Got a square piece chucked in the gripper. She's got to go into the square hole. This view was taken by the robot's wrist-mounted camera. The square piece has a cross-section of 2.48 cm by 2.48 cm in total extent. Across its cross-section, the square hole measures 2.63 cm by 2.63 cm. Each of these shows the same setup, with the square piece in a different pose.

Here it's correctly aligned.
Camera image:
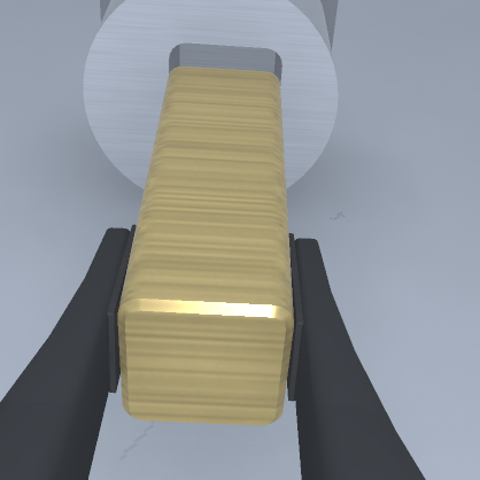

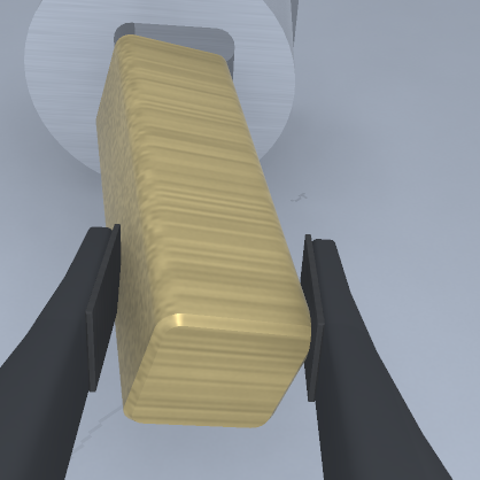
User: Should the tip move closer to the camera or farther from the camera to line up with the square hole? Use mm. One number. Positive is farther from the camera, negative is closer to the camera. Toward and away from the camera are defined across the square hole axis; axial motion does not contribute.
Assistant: -0.8
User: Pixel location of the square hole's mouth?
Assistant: [174, 80]
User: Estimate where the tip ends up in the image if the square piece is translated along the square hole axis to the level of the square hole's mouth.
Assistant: [162, 80]
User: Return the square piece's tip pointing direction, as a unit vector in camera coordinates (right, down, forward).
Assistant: [-0.20, -0.69, 0.69]

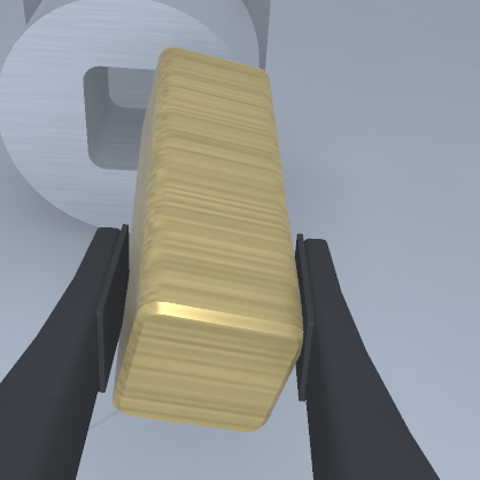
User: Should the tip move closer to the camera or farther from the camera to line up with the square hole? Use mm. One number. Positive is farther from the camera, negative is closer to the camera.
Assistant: +8.9
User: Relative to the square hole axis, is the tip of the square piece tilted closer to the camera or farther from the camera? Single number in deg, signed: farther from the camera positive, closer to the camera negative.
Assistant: -3
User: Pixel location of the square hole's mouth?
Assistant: [142, 122]
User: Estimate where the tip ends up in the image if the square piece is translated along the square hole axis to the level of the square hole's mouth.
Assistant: [205, 99]
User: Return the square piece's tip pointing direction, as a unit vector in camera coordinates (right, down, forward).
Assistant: [-0.06, -0.66, 0.75]

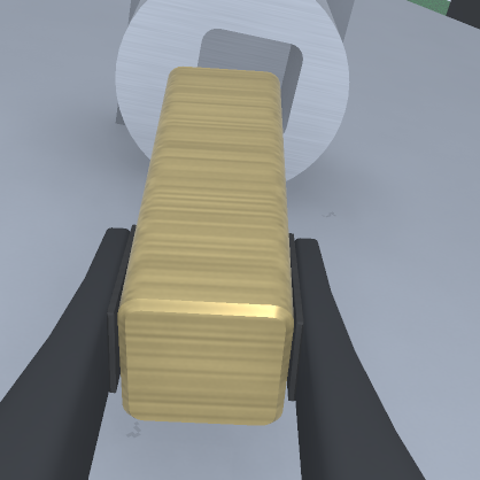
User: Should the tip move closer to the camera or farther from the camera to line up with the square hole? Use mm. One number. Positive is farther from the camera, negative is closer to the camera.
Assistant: +1.7
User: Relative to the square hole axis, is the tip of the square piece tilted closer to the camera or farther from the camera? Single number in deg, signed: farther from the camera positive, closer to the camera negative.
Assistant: -6
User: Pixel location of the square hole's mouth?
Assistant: [245, 86]
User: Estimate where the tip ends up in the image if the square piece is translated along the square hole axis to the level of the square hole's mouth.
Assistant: [225, 79]
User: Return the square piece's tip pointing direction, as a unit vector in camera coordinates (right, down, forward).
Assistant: [0.00, -0.61, 0.79]

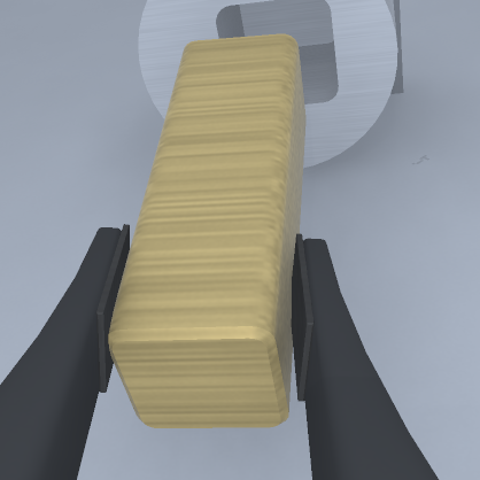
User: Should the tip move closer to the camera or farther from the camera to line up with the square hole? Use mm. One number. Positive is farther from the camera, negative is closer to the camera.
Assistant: -2.0
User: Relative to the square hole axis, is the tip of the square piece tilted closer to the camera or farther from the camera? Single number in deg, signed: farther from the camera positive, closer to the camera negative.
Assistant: -5
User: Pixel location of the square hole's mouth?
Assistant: [278, 55]
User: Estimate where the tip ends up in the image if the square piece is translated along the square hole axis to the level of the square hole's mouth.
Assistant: [252, 58]
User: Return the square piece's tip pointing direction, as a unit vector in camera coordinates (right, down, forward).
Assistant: [0.07, -0.72, 0.69]
